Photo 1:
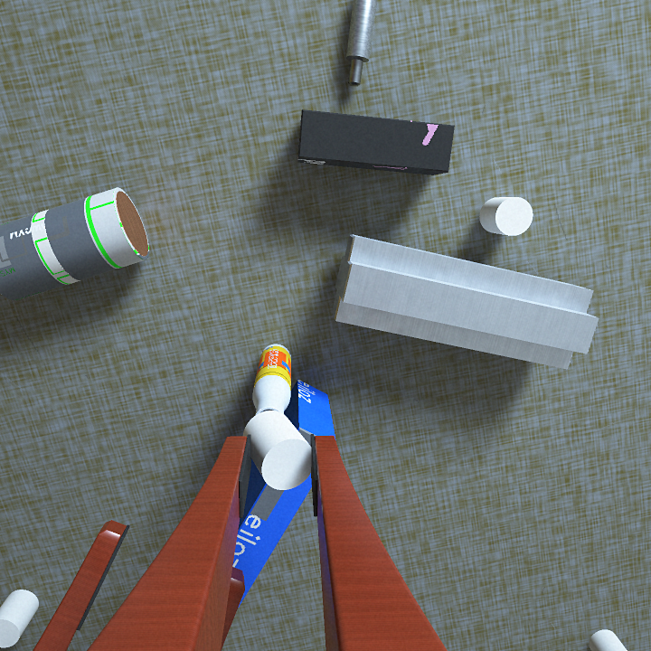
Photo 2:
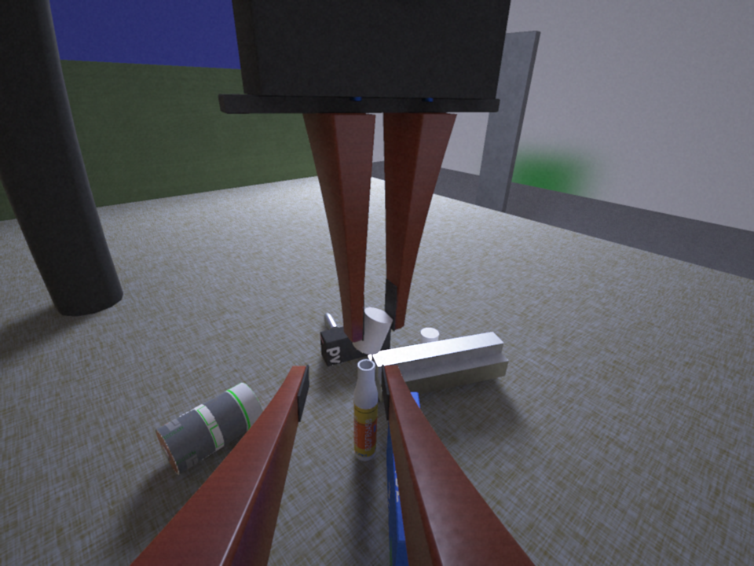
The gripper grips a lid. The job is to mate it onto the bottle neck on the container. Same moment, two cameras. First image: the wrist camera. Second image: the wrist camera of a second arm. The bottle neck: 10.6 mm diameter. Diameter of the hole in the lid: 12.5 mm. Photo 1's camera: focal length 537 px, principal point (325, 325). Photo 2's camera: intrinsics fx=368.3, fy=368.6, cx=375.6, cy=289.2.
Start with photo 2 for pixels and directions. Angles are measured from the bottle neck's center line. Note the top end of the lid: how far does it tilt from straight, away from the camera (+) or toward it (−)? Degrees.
7°
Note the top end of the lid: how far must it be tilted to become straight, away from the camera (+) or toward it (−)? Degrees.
-7°
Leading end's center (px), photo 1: (267, 433)
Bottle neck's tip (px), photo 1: (268, 420)
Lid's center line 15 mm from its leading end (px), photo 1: (281, 454)
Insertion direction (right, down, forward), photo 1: [-0.06, -0.22, 0.97]
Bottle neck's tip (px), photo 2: (366, 364)
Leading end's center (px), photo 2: (365, 346)
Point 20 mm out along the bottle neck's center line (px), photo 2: (366, 338)
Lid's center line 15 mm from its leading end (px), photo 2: (374, 325)
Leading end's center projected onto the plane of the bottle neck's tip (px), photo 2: (365, 364)
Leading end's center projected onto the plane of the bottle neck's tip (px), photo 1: (268, 418)
